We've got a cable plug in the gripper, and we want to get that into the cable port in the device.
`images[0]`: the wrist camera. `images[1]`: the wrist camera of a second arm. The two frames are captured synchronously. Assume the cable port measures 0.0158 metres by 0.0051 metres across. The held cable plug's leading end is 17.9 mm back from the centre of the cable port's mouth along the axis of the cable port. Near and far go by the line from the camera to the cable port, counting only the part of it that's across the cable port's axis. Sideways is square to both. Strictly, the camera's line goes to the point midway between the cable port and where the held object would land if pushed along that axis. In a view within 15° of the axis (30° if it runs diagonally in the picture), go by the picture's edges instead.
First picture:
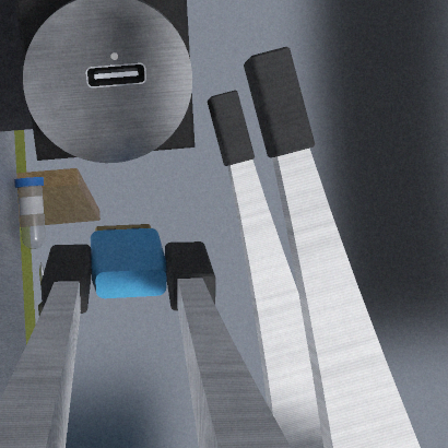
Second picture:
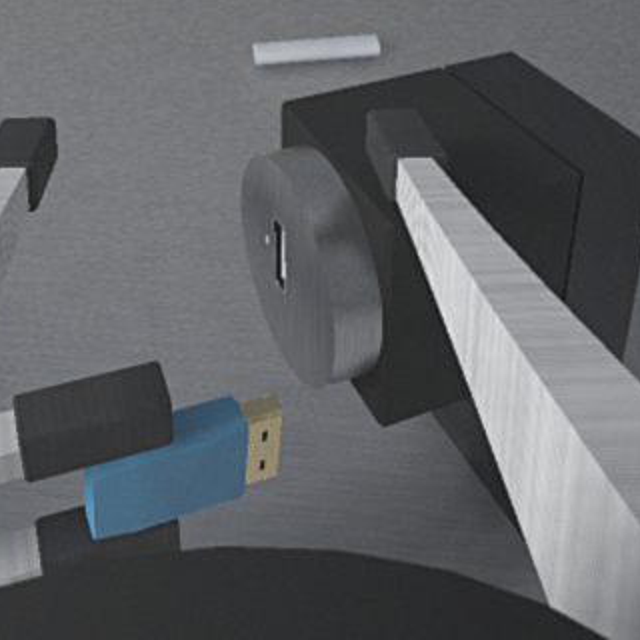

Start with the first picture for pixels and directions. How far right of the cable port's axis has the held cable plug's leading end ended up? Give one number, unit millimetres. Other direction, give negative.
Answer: +1.7

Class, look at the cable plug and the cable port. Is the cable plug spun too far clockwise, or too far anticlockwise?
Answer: clockwise

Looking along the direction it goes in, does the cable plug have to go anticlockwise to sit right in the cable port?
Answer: Yes

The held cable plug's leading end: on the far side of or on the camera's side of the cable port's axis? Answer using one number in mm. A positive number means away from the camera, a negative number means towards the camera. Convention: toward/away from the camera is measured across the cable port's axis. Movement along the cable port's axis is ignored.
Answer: +39.6
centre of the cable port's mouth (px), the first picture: (116, 75)
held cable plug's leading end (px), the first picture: (123, 232)
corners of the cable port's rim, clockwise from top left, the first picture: (86, 68), (143, 63), (145, 82), (88, 86)
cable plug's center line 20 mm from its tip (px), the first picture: (128, 264)
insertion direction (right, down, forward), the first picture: [-0.05, -0.33, 0.94]
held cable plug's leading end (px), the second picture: (275, 434)
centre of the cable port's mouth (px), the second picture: (279, 255)
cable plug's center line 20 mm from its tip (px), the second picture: (156, 470)
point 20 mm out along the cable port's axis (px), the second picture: (185, 280)
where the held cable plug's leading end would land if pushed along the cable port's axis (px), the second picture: (373, 401)
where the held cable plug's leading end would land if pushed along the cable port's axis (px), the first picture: (122, 208)

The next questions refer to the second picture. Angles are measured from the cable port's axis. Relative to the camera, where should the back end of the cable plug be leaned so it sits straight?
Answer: Away from the camera
